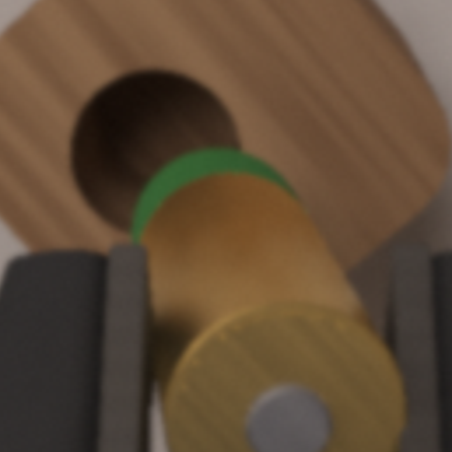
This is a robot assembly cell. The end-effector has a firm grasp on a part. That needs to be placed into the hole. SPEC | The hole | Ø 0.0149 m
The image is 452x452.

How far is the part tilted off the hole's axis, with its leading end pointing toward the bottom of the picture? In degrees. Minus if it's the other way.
0
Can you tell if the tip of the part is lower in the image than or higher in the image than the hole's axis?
lower
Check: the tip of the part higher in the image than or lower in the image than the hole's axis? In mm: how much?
4.8 mm lower
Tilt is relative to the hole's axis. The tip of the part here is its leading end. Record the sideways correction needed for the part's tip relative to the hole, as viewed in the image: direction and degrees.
Right, 6°
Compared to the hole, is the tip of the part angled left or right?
Left.
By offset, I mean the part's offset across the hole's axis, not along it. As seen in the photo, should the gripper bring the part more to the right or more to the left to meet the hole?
It should bring it more to the left.
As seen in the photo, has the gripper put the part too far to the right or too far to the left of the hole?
It has put it too far to the right.
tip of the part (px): (218, 233)
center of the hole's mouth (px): (155, 155)
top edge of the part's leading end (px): (217, 147)
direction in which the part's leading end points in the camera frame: [-0.10, -0.30, 0.95]
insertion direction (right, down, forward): [0.00, -0.31, 0.95]
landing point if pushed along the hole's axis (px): (221, 210)
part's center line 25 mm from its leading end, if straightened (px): (209, 313)
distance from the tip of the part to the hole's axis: 7.4 mm
